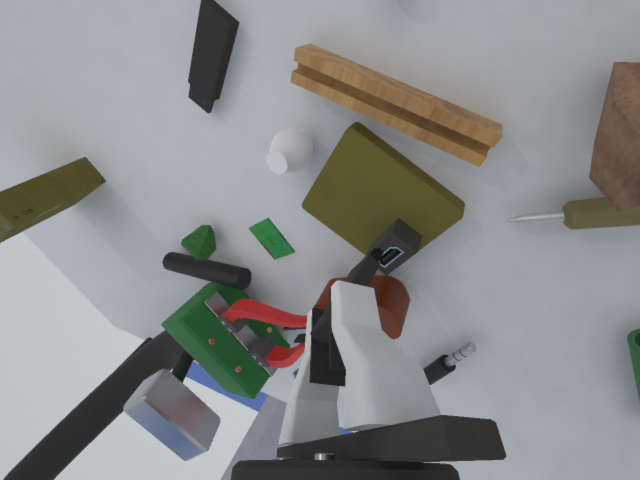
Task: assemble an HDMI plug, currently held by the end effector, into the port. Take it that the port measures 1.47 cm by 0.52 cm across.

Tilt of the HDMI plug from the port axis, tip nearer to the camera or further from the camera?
further

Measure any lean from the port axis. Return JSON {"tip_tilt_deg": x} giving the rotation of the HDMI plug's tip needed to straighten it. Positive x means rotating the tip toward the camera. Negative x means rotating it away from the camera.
{"tip_tilt_deg": 2}

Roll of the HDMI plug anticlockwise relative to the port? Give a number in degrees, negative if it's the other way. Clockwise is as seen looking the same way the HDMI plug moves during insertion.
-1

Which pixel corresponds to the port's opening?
(388, 256)

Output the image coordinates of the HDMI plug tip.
(372, 255)

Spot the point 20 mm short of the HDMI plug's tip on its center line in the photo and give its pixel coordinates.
(356, 281)

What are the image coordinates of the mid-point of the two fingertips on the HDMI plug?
(338, 302)

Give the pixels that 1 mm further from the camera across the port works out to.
1.4

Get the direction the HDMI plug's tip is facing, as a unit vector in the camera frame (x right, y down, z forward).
[0.48, -0.55, 0.68]

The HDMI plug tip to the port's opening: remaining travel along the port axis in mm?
5.3 mm

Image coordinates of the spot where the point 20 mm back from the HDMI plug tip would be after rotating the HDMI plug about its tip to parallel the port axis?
(358, 284)

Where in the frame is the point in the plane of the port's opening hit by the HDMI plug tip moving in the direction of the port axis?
(375, 248)
